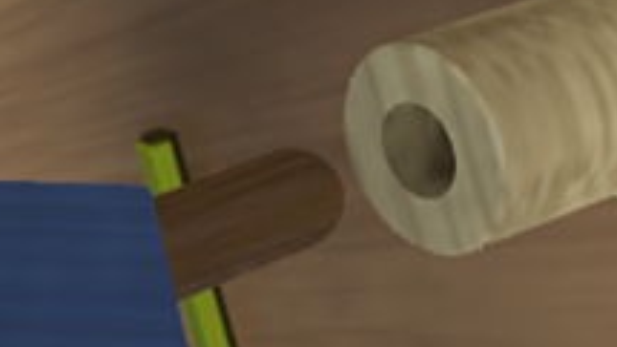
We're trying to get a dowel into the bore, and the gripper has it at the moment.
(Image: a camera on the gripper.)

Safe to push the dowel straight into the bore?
Yes. It's lined up and straight, so slide it straight in.

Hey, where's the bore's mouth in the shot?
(417, 151)

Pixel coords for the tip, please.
(329, 183)

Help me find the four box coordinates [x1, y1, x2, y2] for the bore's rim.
[381, 101, 456, 199]

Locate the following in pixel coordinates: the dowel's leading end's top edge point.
(320, 162)

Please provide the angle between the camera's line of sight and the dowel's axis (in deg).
53

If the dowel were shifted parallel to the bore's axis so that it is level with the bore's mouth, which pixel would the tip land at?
(418, 151)
